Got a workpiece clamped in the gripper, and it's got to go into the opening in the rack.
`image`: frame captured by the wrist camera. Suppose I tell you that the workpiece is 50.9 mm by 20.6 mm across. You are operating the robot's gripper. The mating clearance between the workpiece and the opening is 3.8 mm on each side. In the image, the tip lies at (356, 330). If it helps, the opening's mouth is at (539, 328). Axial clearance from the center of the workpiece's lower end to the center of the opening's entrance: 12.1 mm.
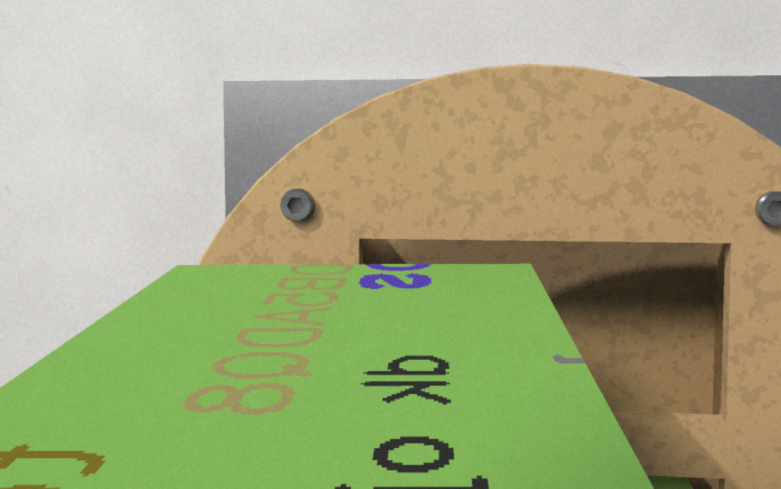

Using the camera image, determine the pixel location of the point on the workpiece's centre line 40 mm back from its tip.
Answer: (313, 464)

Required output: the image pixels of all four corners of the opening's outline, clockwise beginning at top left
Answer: (358, 238), (731, 243), (726, 421), (359, 408)

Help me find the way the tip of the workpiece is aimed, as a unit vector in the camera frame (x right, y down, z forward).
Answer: [0.00, -0.16, 0.99]

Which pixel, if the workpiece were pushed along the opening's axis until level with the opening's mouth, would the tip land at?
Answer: (371, 314)

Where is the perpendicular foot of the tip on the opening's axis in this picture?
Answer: (542, 346)

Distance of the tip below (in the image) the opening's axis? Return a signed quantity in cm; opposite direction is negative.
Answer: -0.17

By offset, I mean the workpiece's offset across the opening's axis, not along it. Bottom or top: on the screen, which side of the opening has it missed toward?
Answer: top

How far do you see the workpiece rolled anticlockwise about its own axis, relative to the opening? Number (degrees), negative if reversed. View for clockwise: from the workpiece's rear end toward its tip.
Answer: 0.0

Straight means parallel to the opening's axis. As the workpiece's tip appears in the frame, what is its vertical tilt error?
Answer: Tip tilted up

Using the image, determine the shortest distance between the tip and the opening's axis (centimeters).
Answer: 2.72 cm
